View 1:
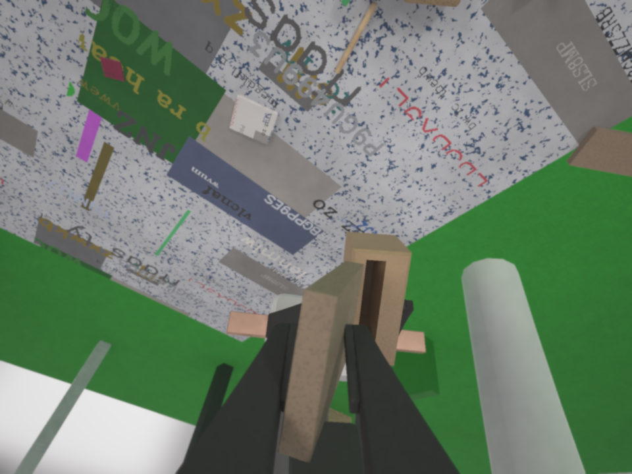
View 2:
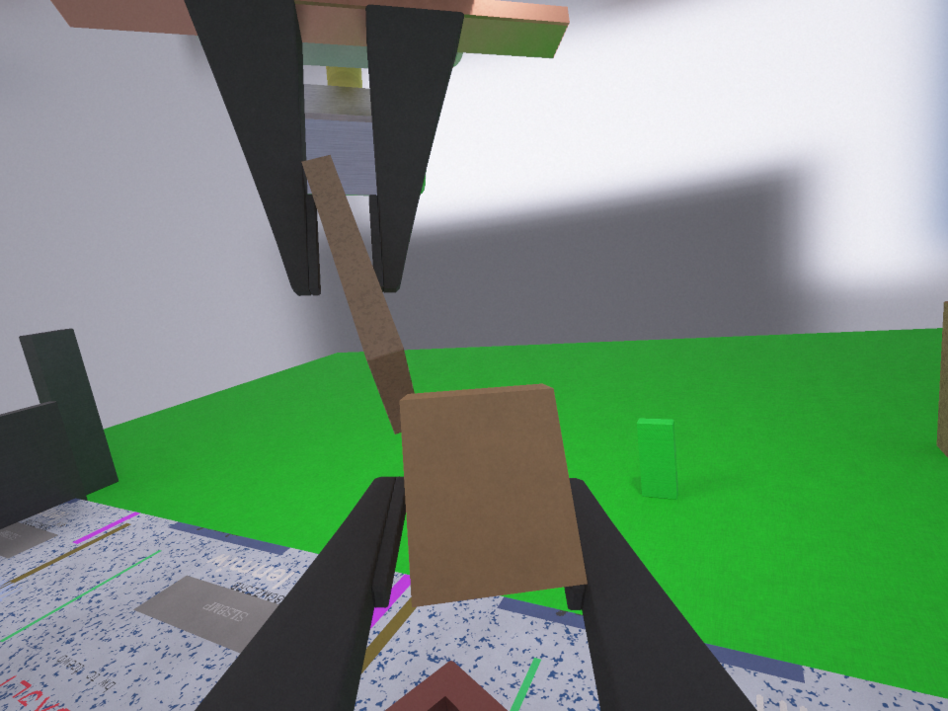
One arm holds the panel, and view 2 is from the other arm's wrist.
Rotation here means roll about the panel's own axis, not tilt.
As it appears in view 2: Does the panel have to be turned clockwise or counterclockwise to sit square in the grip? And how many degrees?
9° clockwise
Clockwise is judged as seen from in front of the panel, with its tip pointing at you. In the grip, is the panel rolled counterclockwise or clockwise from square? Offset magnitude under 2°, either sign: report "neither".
counterclockwise
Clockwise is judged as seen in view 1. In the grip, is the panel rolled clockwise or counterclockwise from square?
clockwise
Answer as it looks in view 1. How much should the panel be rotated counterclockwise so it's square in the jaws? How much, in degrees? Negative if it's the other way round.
+9
